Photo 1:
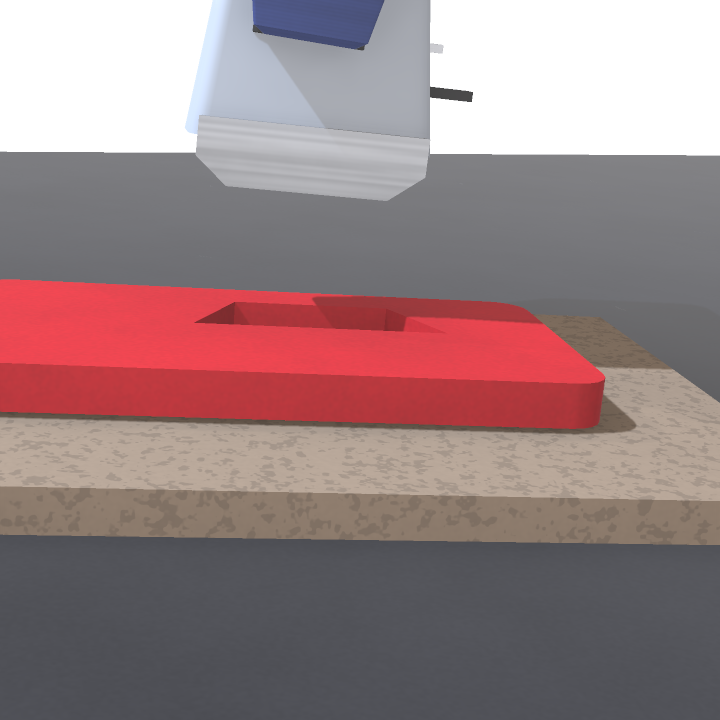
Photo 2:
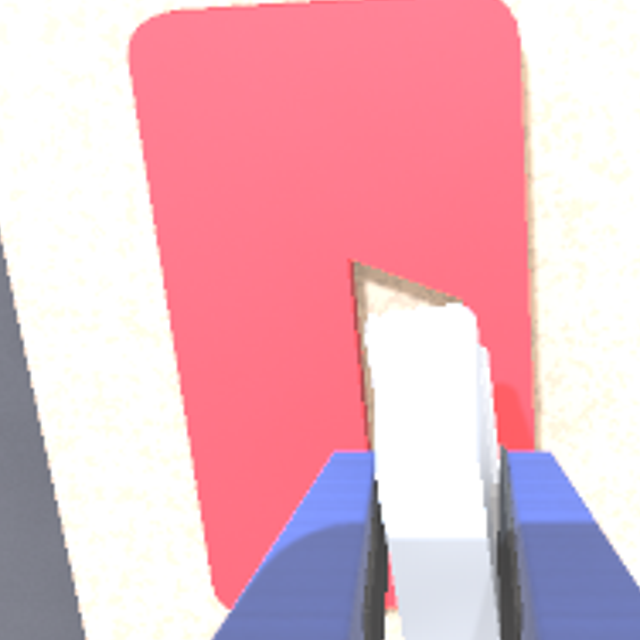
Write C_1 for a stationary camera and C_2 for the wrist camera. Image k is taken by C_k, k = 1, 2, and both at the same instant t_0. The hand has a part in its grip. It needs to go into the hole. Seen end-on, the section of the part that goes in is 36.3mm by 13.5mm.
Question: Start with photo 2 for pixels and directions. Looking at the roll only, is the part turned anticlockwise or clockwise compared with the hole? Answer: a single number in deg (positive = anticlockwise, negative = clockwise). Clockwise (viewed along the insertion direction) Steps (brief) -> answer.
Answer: Across its leading end, its midline runs from [405, 427] to [479, 419]
Matched to the hole, that would run from [405, 425] to [479, 421]
So it's rolled about 3° anticlockwise
Answer: 3
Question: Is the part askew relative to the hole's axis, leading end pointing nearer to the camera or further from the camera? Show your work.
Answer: If it were straight, the part would be seen about 26° from end-on
It's seen about 29° from end-on
Its back end leans 29 - 26 = 3° further from the camera, so its leading end points nearer to the camera
Answer: Nearer
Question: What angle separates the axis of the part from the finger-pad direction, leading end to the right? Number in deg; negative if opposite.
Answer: 0
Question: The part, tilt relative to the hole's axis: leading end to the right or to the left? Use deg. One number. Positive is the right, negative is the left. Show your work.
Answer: Leading end at [442, 423]
30 mm back along its center line: [444, 565]
If it were straight, that would be at [443, 555]
The difference has a component of 1.5 px to the right
At about 9.8 px/mm, that's 1.5 / 9.8 = 0.2 mm
Its back end leans asin(0.2 / 30) = 0° that way
Answer: 0
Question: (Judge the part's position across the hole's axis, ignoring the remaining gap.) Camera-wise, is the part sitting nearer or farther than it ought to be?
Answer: nearer
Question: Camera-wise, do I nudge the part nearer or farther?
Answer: farther
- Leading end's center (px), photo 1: [302, 189]
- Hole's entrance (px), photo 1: [316, 316]
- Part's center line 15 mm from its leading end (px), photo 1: [312, 94]
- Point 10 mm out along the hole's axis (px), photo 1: [321, 255]
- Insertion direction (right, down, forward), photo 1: [-0.08, 0.96, 0.26]
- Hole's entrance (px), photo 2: [414, 384]
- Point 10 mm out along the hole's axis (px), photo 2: [412, 414]
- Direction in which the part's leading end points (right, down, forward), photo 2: [-0.01, -0.38, 0.93]
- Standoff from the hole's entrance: 19.8 mm
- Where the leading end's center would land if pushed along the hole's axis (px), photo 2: [442, 362]
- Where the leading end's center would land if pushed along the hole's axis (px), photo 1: [294, 309]
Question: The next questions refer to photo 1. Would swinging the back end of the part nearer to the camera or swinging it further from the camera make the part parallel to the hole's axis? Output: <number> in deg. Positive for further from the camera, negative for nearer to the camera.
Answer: 0
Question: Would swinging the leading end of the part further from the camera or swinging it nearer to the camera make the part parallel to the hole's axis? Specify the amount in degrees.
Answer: 0 deg
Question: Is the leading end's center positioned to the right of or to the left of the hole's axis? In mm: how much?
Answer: Left, 3.7 mm
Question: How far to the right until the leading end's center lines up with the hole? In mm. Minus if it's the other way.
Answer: 3.7
